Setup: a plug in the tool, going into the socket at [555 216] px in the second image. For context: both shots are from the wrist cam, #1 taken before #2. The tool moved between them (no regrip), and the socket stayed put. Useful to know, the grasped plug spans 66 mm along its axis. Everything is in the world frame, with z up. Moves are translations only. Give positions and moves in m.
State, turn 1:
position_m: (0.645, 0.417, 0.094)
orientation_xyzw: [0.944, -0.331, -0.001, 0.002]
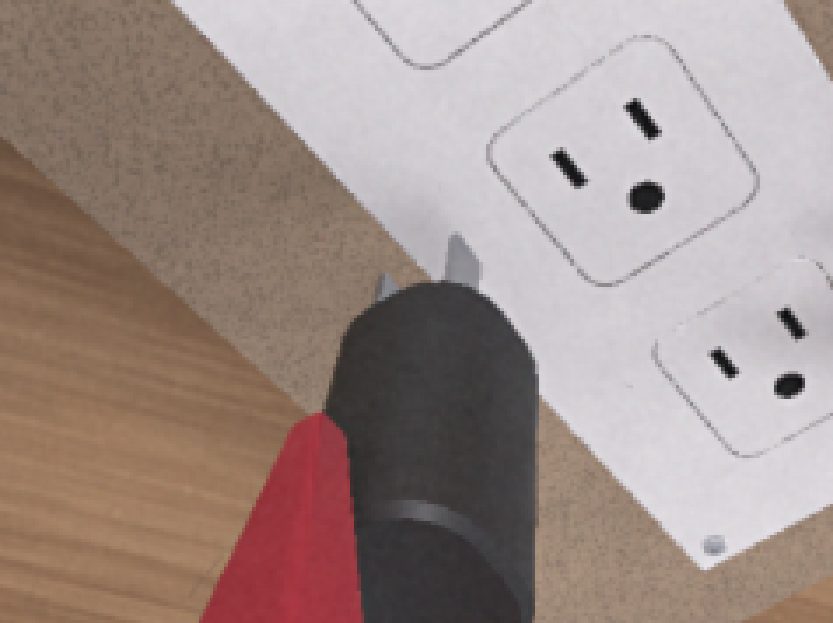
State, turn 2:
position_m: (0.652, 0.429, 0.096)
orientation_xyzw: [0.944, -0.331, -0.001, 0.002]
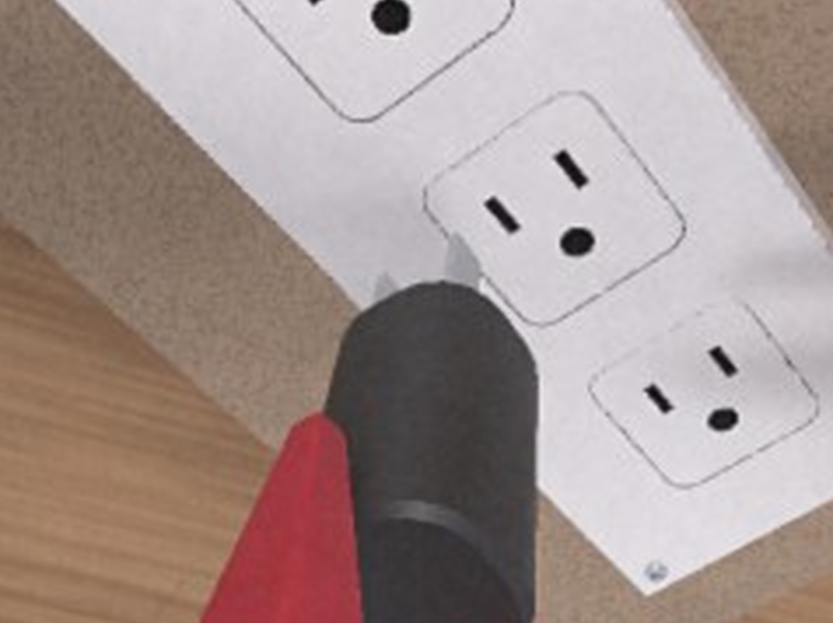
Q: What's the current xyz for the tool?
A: (0.652, 0.429, 0.096)
